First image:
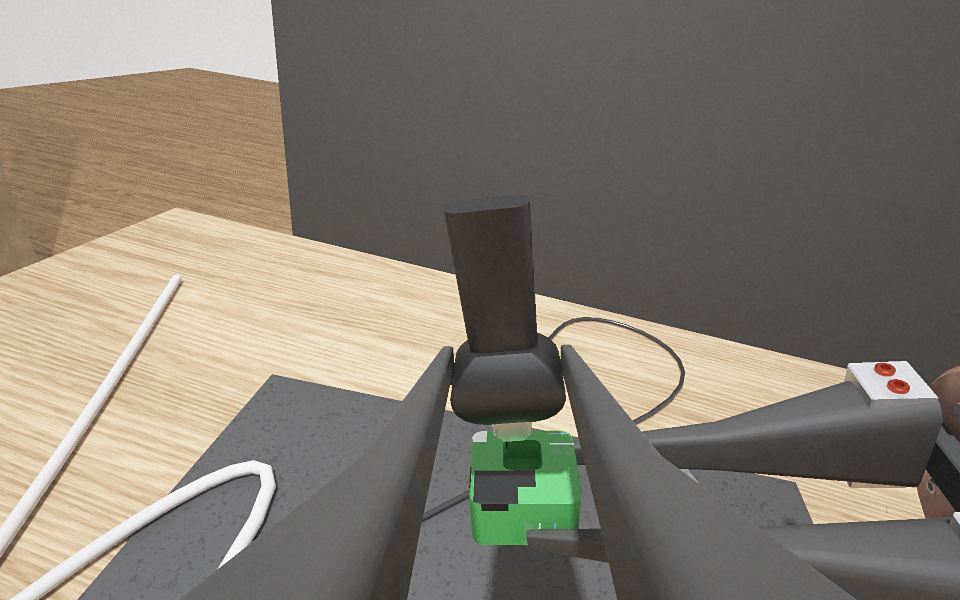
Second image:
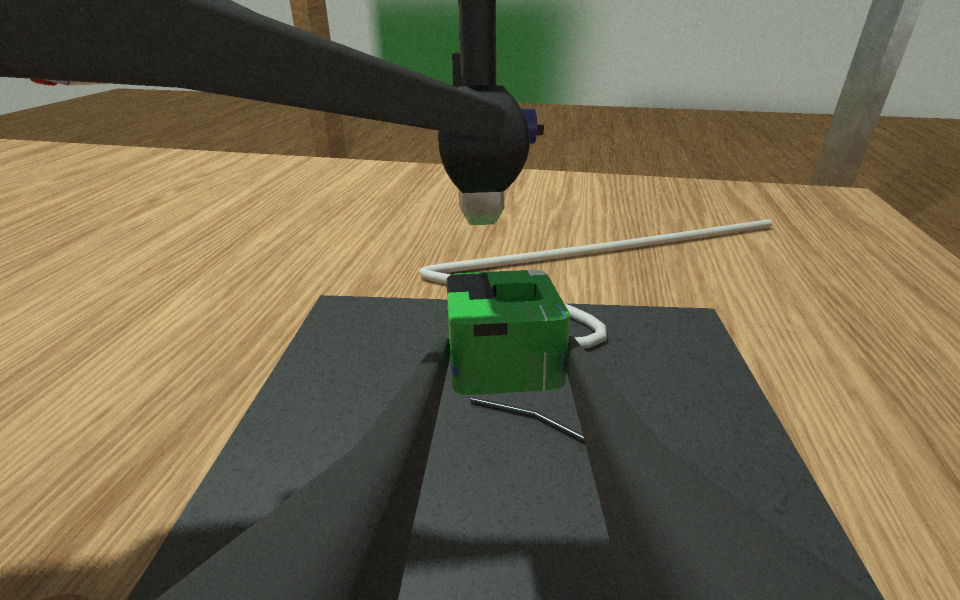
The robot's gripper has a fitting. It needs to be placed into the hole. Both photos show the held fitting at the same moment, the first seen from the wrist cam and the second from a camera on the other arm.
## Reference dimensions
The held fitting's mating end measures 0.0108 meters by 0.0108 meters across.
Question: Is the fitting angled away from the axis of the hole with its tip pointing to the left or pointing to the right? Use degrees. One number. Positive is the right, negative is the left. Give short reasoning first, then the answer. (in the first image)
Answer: Tip at (513, 432)
50 mm back along its center line: (495, 279)
If it were straight, that would be at (512, 278)
The difference has a component of 16.7 px to the left
At about 4.23 px/mm, that's 16.7 / 4.23 = 3.9 mm
Its tail end leans asin(3.9 / 50) = 4° that way, so its tip points to the right
Answer: 4

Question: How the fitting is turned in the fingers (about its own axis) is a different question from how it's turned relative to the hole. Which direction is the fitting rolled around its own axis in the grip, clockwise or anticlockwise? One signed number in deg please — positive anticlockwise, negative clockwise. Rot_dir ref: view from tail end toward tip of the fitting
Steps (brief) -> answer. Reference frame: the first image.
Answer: Across its tip, its midline runs from (502, 433) to (525, 431)
Square in the fingers, that would run from (502, 433) to (525, 431)
So it's rolled about 0°
Answer: 0

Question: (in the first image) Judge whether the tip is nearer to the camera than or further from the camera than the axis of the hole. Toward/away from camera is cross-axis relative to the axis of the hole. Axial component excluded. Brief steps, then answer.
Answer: The first image: tip at (513, 432), hole at (522, 454)
The second image: tip at (481, 222), hole at (516, 292)
Let g be the gap along the axis, d the offset away from the first image's camera, and s the offset to the right in the first image
s ≈ -2.5 mm
In the first image it looks 5.9 mm out along the axis: 0.68 g + 0.74 d + 0.01 s = 5.9
In the second image it looks -9.0 mm across the axis (right is positive): 0.99 d + 0.12 s = -9.0
Solving: g = 18.3 mm, d = -8.8 mm
Answer: nearer

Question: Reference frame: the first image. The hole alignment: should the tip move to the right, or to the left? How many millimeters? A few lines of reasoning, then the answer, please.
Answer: Tip at (513, 432), hole at (522, 454)
Gap along the axis ≈ 18.3 mm
Pushed straight in, it lands at (514, 476)
Its miss has a component of 8.1 px to the left
Scale that way ≈ 3.22 px/mm
Offset = 8.1 / 3.22 = 2.5 mm
Answer: right, 2.5 mm
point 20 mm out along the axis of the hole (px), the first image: (522, 407)
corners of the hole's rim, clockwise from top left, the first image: (502, 440), (540, 439), (543, 469), (503, 469)
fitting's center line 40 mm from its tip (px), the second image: (477, 46)
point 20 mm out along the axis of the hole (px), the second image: (517, 217)
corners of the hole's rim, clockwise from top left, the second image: (491, 284), (535, 282), (544, 300), (496, 302)
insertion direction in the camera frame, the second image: [0.02, 0.91, 0.40]
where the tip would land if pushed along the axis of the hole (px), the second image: (482, 289)
